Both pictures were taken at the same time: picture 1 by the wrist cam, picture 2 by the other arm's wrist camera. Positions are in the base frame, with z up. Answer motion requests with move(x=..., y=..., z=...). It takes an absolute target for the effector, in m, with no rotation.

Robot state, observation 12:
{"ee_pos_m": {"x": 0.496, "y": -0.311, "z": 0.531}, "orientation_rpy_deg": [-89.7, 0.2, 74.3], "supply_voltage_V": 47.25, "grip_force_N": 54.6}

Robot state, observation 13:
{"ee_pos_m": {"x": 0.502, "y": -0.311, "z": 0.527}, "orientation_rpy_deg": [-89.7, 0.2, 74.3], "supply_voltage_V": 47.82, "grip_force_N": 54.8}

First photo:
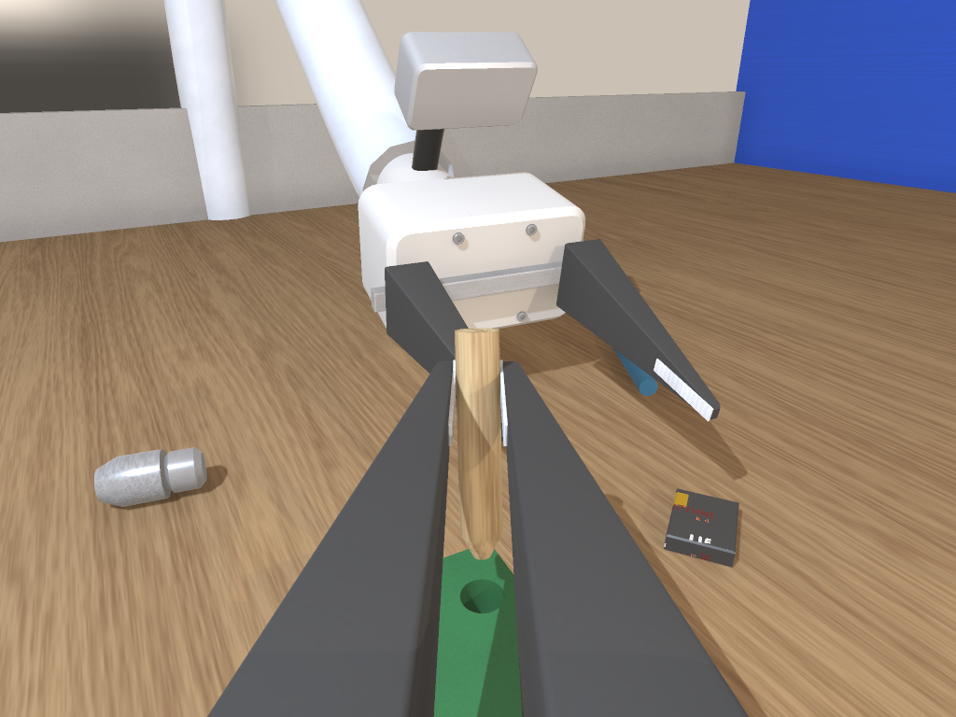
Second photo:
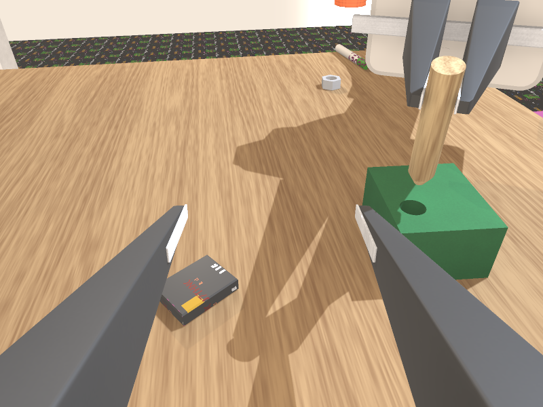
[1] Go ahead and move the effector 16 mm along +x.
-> move(x=0.518, y=-0.311, z=0.527)

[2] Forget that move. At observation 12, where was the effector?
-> {"x": 0.496, "y": -0.311, "z": 0.531}

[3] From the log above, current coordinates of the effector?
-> {"x": 0.502, "y": -0.311, "z": 0.527}

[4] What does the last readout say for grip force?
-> 54.8 N

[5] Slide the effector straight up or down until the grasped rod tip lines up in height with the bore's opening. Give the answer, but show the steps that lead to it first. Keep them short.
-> Now at {"x": 0.502, "y": -0.311, "z": 0.527}
Move by {"x": 0.000, "y": 0.000, "z": -0.013}
x: 0.502 + 0.000 = 0.502
y: -0.311 + 0.000 = -0.311
z: 0.527 - 0.013 = 0.514
So: move(x=0.502, y=-0.311, z=0.514)
